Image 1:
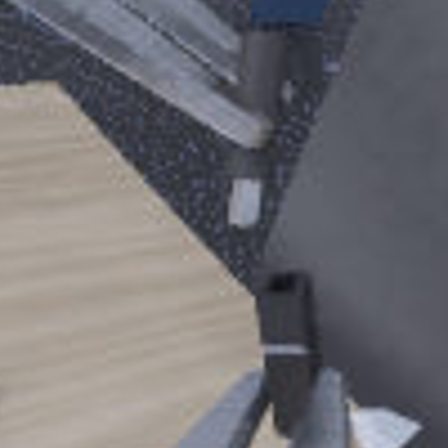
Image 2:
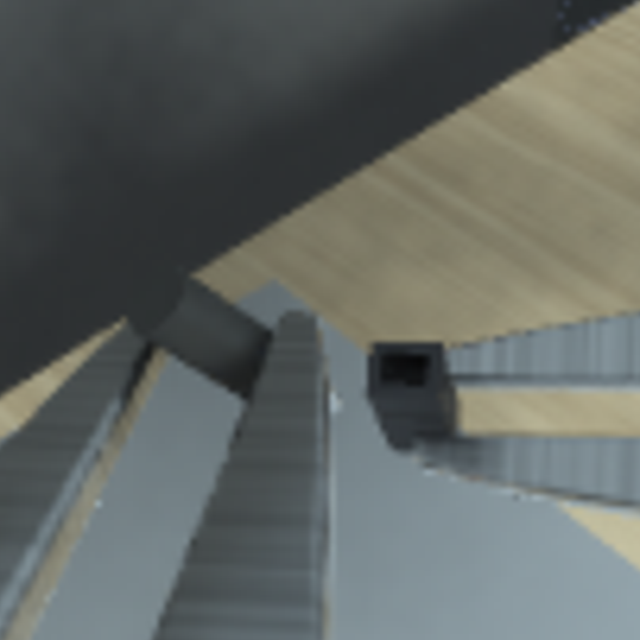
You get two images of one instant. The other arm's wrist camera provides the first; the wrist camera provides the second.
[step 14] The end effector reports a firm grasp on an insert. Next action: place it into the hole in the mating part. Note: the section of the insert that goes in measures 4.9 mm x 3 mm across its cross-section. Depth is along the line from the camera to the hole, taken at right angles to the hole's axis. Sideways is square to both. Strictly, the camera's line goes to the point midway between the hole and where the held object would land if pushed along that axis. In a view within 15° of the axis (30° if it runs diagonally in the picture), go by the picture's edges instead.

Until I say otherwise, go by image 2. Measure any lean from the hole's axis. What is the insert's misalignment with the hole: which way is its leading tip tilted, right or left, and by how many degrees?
Right, 22 degrees
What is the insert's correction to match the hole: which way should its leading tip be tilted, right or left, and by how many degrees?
Left, 22 degrees
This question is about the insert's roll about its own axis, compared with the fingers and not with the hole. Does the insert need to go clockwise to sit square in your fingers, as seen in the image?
Yes
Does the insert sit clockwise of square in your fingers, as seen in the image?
No
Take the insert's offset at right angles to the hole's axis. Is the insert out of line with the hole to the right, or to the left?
left
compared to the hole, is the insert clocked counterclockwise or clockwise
counterclockwise
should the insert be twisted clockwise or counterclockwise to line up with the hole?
clockwise
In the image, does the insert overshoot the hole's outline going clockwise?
No.
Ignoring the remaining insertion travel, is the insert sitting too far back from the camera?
No.
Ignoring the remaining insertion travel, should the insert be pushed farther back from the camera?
Yes.
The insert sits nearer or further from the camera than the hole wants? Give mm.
Nearer, 2.6 mm.
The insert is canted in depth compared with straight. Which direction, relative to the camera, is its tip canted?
Toward the camera
